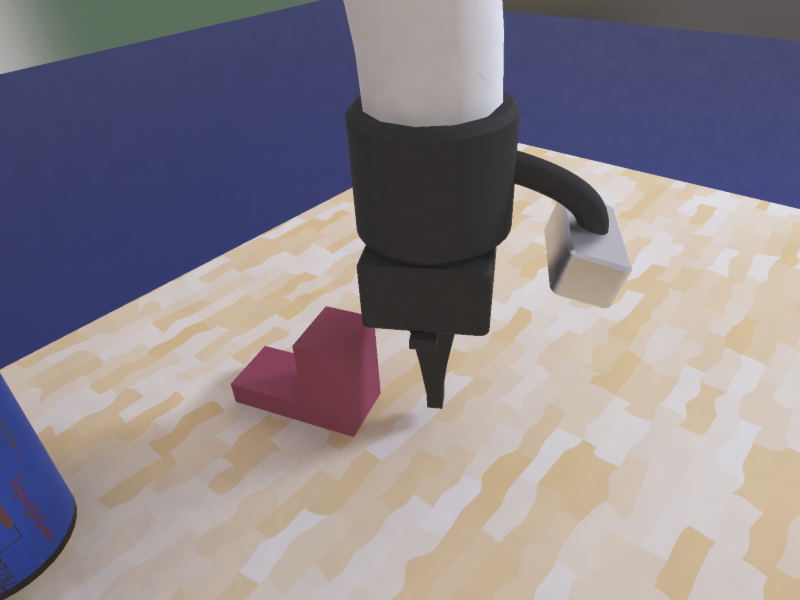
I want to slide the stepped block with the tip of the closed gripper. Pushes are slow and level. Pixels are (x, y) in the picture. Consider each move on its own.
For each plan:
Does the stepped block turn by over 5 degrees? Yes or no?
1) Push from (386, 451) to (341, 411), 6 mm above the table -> No
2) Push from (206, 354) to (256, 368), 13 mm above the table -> No
